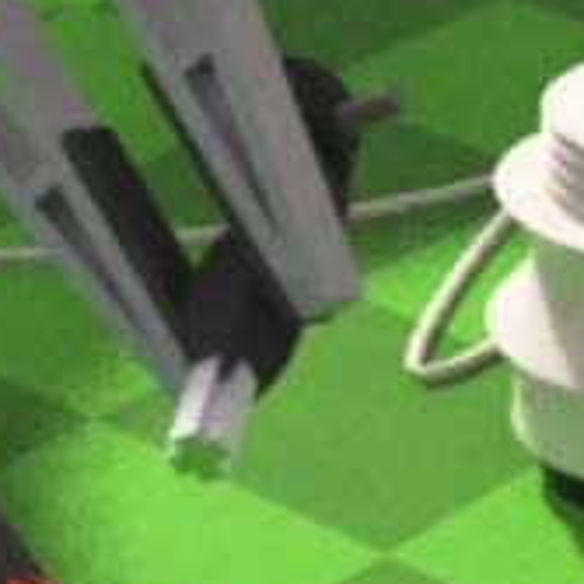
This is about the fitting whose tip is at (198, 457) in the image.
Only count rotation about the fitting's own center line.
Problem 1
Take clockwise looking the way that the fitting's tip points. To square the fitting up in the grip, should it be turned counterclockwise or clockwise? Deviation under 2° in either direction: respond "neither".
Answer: clockwise
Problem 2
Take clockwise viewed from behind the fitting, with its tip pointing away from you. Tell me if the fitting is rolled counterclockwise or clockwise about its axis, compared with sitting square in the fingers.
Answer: counterclockwise
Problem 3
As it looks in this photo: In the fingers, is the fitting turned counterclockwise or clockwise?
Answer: clockwise
